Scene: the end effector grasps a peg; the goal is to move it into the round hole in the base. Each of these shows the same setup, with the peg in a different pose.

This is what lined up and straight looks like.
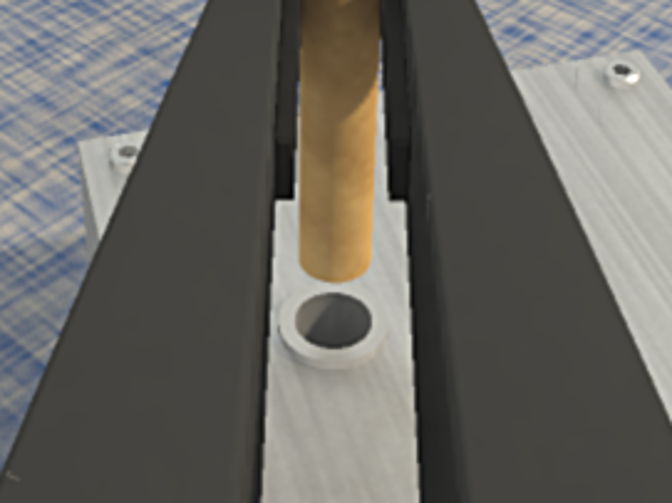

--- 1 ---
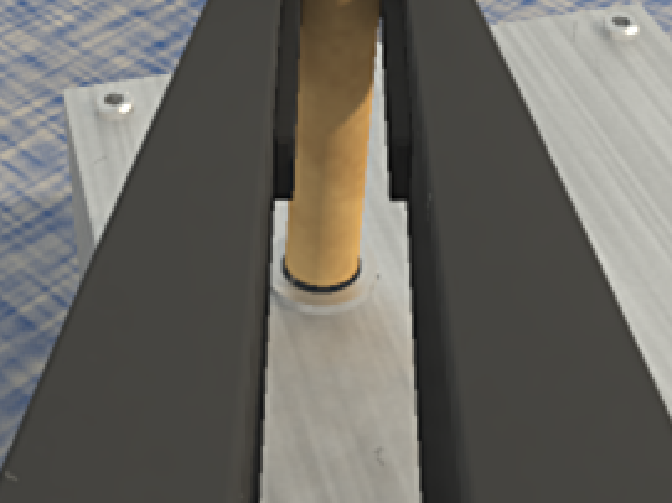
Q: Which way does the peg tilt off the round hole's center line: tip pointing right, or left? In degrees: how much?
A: left, 2°
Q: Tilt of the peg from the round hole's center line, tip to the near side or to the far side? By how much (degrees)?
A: near side, 1°
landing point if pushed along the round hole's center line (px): (321, 265)

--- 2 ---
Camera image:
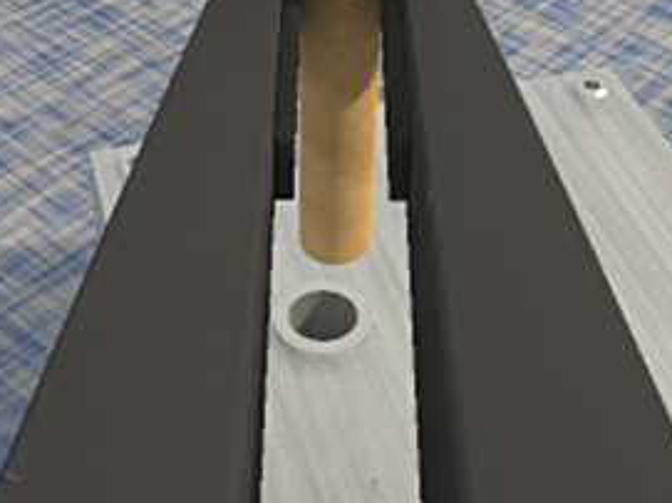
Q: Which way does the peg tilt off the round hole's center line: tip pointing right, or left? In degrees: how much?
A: 0°
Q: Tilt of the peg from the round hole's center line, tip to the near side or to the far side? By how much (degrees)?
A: far side, 6°
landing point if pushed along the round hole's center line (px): (331, 372)

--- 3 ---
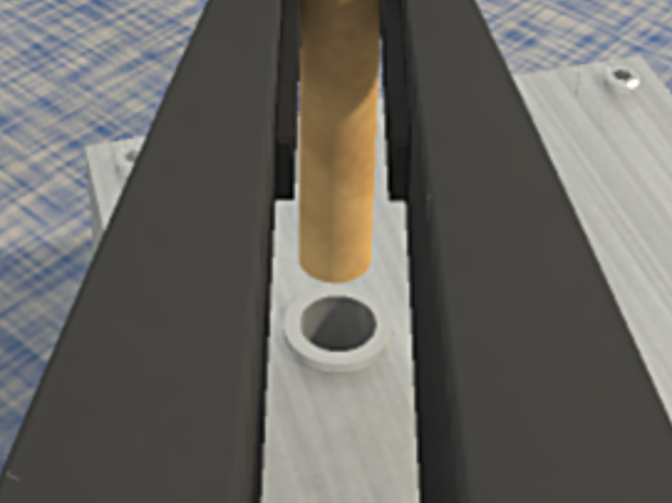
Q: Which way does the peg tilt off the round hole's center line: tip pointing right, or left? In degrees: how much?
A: 0°
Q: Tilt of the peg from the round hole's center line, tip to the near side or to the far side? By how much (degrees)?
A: 0°
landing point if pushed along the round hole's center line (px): (333, 333)

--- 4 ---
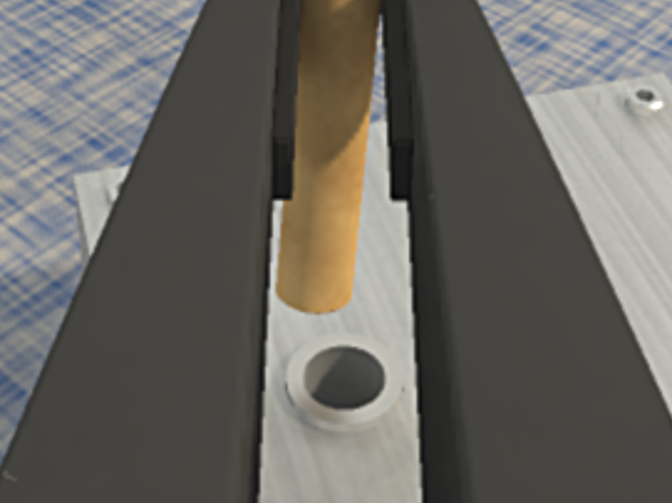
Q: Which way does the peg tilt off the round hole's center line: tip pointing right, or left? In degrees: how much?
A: left, 4°
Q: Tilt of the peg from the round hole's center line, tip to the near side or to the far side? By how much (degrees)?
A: near side, 15°
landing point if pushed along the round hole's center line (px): (312, 361)

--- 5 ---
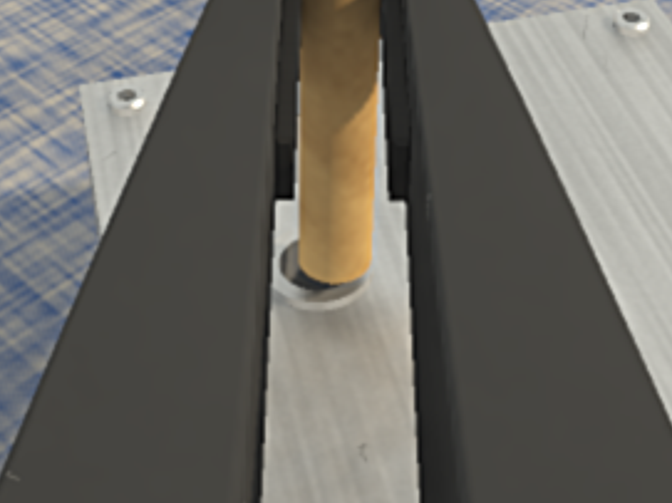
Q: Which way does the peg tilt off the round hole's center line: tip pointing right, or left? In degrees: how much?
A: left, 2°
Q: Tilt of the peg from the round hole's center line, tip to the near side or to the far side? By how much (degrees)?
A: near side, 1°
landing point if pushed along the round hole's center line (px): (335, 278)

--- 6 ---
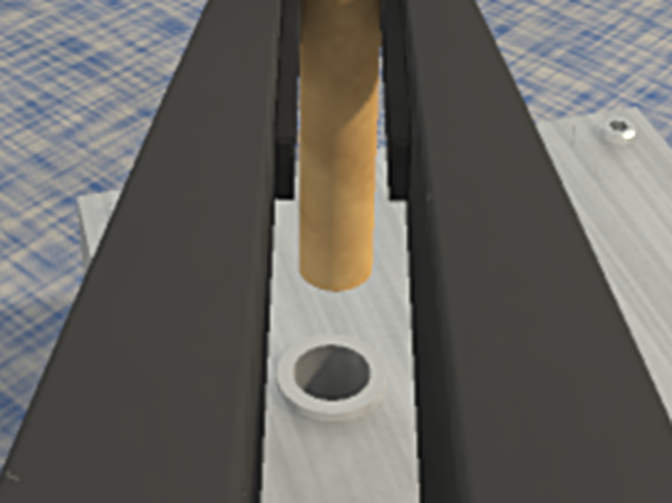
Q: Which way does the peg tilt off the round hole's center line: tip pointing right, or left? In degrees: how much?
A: 0°
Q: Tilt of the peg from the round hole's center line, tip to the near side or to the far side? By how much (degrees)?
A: 0°
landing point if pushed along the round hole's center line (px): (333, 371)

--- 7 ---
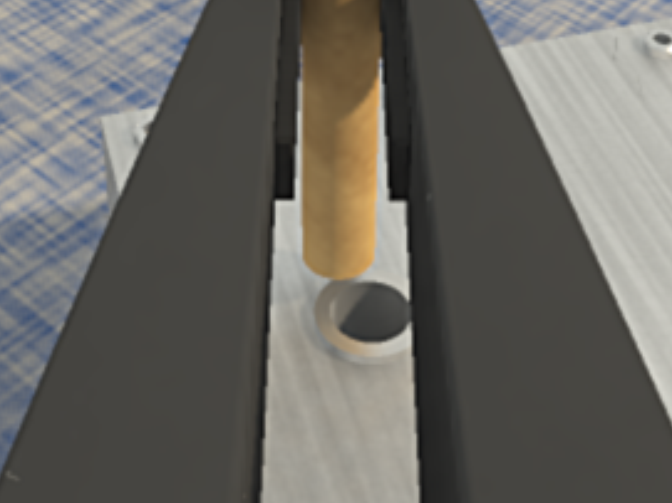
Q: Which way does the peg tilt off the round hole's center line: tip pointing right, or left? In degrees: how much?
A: right, 1°
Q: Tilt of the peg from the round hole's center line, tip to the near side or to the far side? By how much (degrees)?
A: near side, 2°
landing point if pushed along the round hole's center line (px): (337, 276)
